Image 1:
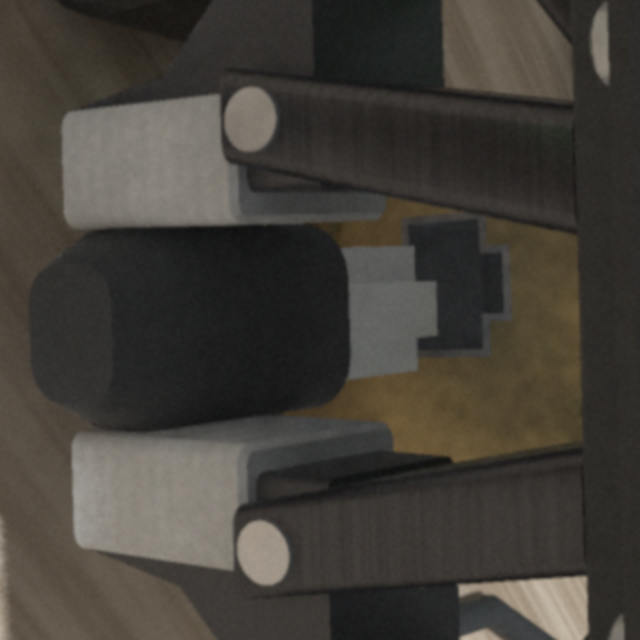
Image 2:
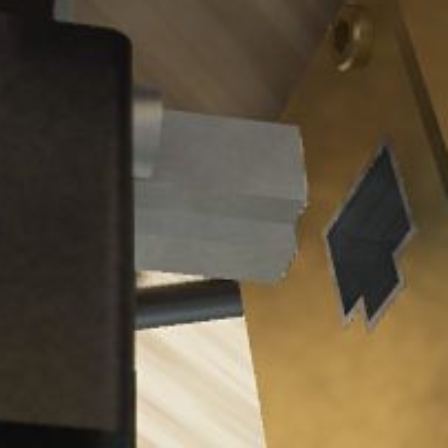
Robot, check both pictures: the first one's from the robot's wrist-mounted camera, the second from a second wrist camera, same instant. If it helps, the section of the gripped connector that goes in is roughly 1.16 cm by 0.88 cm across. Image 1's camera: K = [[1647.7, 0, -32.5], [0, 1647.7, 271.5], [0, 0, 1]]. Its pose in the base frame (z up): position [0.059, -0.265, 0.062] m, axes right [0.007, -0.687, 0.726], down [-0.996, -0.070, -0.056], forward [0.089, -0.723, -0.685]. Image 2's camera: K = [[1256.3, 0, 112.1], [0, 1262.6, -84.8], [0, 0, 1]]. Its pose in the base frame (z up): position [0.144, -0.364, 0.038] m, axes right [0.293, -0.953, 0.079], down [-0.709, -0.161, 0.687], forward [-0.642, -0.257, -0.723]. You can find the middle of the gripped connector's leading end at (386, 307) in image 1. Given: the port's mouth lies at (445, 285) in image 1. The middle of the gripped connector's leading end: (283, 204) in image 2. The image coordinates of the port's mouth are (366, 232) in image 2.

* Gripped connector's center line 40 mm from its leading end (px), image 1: (97, 331)
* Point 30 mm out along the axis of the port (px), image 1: (272, 277)
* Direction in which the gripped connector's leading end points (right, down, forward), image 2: [0.98, 0.14, 0.14]
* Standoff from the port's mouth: 5.4 mm
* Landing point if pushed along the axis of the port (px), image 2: (346, 209)
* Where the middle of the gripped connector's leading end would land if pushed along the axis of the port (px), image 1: (414, 308)

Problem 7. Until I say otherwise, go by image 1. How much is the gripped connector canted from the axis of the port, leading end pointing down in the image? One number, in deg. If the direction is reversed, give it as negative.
-4

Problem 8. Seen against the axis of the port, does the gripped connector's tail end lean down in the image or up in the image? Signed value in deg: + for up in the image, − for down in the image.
-4

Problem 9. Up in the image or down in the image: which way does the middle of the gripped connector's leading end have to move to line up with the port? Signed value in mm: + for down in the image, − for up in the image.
-2.3

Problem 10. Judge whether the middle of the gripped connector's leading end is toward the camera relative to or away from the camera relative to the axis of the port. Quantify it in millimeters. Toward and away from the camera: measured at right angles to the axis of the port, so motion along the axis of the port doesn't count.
Away, 3.1 mm

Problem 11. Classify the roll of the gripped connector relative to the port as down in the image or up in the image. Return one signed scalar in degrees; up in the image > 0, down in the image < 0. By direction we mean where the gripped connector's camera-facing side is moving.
-3

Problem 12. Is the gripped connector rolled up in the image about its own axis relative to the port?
No

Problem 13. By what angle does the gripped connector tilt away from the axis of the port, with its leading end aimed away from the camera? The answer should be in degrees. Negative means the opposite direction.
-4

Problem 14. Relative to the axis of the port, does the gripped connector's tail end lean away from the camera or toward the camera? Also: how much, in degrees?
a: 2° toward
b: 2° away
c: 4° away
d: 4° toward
c

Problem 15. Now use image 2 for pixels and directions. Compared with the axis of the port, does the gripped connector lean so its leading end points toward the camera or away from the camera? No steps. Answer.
Toward
